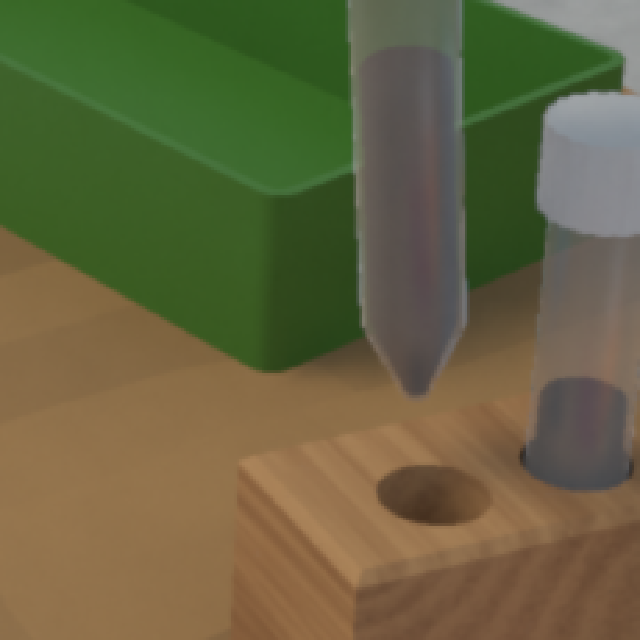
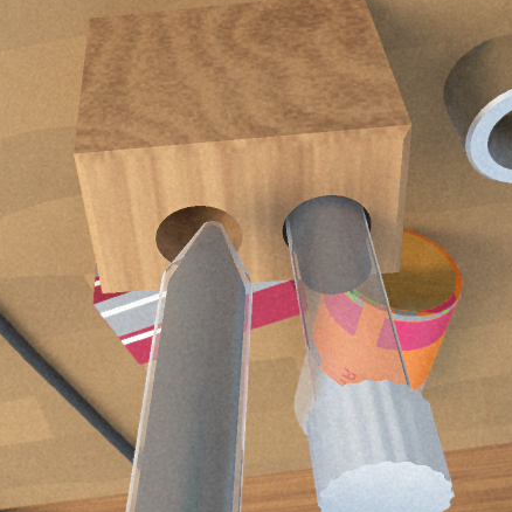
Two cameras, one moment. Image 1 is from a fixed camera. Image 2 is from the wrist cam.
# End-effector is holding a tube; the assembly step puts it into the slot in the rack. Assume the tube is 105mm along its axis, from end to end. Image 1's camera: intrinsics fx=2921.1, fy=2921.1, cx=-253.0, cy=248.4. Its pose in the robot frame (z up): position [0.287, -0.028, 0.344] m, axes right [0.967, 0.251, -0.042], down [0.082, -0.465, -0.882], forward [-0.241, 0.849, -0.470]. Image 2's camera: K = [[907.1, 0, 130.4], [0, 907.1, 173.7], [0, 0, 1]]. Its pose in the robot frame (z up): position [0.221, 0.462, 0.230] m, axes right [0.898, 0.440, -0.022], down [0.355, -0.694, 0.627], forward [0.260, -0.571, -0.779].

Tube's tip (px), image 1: [415, 394]
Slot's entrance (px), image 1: [433, 494]
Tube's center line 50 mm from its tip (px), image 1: [407, 115]
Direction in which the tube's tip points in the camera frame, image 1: [0.15, 0.83, 0.53]
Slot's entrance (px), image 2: [198, 238]
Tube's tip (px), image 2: [212, 228]
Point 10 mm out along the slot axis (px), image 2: [200, 274]
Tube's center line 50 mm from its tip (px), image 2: [186, 482]
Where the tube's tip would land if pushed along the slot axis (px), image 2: [210, 191]
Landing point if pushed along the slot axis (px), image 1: [411, 452]

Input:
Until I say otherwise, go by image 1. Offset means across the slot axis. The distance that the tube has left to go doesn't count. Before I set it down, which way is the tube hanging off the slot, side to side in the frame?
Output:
Left

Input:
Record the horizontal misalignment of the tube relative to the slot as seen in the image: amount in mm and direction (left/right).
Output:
4 mm left

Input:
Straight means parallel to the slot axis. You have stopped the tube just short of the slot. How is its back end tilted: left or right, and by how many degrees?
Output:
Left, 5°

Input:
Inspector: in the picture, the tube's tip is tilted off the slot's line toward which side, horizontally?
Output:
Right

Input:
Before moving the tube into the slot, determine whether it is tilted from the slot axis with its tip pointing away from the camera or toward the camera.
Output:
Away

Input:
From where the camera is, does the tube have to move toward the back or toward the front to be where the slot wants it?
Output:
front

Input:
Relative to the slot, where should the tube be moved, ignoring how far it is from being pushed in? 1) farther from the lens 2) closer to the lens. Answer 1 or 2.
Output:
2
